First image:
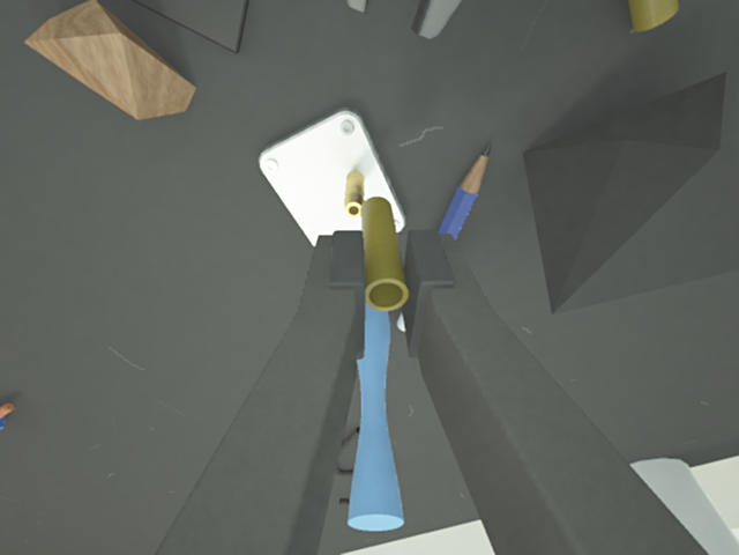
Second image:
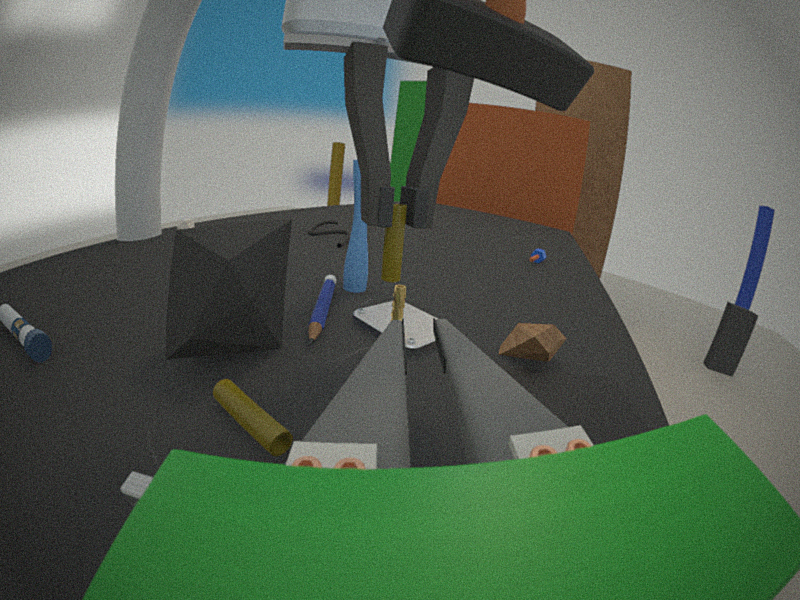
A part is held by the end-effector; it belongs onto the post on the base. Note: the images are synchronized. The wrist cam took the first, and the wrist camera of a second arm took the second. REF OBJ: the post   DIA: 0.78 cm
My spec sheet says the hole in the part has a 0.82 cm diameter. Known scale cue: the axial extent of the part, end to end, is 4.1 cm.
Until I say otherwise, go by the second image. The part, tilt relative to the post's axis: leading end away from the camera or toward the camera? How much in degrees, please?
away, 1°
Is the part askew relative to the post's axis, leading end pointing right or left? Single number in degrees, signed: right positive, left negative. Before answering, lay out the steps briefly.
Leading end at (390, 279)
30 mm back along its center line: (394, 225)
If it were straight, that would be at (396, 225)
The difference has a component of 1.7 px left
At about 1.91 px/mm, that's 1.7 / 1.91 = 0.9 mm
Its tail end leans asin(0.9 / 30) = 2° that way, so its leading end points right
Final answer: 2
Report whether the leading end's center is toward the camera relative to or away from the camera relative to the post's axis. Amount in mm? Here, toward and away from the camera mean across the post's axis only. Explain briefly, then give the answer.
The second image: leading end at (390, 279), post at (400, 286)
The first image: leading end at (376, 210), post at (353, 210)
Let g be the gap along the axis, d the offset away from the second image's camera, and s the offset to the right in the second image
s ≈ -6.1 mm
In the second image it looks 3.2 mm out along the axis: 0.95 g + 0.32 d + 0.01 s = 3.2
In the first image it looks -0.6 mm out along the axis: 0.49 g + 0.84 d - 0.25 s = -0.6
Solving: g = 5.3 mm, d = -5.6 mm
Final answer: toward, 5.6 mm
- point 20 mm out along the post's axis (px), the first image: (352, 243)
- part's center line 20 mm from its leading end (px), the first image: (380, 245)
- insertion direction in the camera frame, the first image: [0.00, -0.66, 0.75]
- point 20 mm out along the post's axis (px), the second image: (404, 252)
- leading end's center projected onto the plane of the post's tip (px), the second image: (389, 288)
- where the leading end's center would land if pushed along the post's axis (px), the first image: (375, 202)
